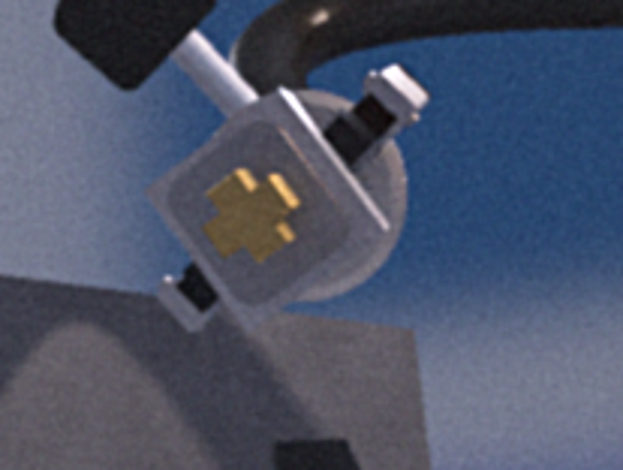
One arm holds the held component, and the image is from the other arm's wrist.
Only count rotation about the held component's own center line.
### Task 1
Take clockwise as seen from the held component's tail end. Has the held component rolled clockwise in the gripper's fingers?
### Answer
No
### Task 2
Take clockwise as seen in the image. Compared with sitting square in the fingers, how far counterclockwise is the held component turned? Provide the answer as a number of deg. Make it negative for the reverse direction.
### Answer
-8
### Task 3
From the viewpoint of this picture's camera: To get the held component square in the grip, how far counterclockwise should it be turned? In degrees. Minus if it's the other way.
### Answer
8
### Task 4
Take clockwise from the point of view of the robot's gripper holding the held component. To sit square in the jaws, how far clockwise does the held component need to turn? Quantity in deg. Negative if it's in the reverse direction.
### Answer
8
